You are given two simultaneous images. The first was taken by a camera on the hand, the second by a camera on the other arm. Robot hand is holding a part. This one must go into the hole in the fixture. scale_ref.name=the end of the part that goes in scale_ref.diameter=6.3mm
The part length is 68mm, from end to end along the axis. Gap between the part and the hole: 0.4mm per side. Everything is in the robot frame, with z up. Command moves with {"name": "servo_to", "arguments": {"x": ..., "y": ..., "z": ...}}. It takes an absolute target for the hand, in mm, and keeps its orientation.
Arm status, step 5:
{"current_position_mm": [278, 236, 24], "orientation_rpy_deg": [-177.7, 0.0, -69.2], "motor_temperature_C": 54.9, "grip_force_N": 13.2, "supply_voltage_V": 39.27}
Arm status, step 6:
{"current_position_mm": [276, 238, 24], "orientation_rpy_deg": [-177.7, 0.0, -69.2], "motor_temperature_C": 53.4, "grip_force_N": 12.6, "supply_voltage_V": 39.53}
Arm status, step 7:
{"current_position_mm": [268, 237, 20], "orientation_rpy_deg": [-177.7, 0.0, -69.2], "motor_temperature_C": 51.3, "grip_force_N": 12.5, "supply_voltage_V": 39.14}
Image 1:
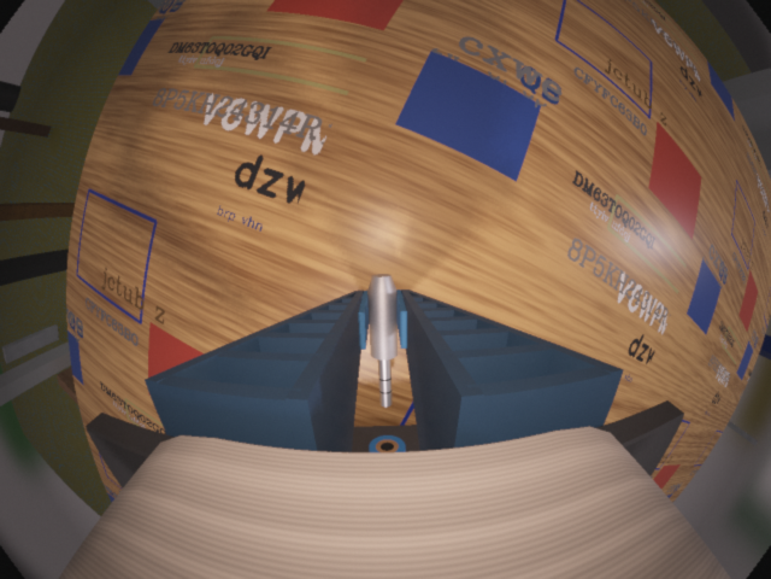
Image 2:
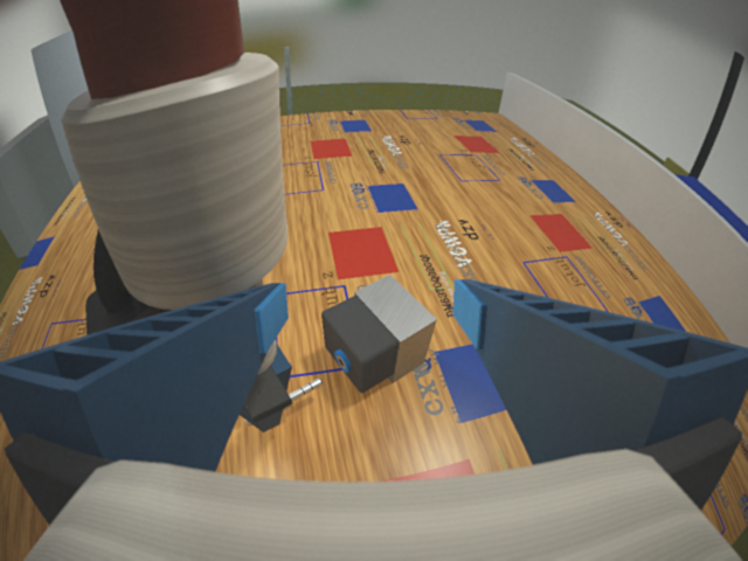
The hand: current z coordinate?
20
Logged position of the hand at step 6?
[276, 238, 24]
